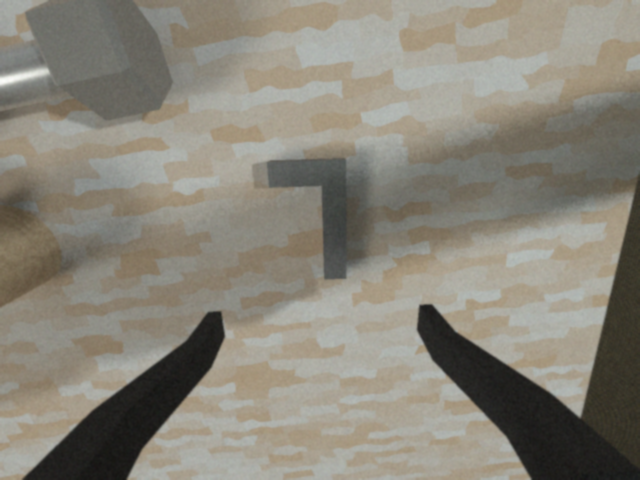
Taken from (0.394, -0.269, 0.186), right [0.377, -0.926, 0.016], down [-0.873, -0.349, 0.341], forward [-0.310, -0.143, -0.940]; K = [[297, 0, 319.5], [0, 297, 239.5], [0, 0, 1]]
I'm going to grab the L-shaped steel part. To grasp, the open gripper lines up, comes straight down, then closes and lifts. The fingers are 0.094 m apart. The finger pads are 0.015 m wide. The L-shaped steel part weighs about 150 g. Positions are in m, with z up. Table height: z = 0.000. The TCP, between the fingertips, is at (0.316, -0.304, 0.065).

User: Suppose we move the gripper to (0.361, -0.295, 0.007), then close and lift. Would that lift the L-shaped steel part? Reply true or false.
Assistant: true

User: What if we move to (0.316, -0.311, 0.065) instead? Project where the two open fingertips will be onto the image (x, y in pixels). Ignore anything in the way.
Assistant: (237, 328) and (430, 322)

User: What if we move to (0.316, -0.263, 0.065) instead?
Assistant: (136, 296) and (339, 289)
